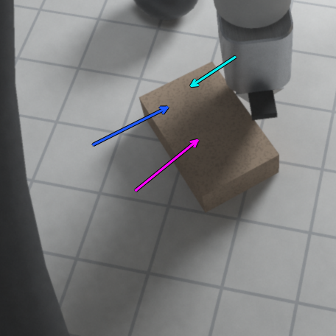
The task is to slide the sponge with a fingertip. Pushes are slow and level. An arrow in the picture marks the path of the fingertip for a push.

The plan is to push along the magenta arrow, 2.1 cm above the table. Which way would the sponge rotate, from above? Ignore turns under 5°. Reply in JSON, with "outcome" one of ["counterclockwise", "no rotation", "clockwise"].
{"outcome": "no rotation"}
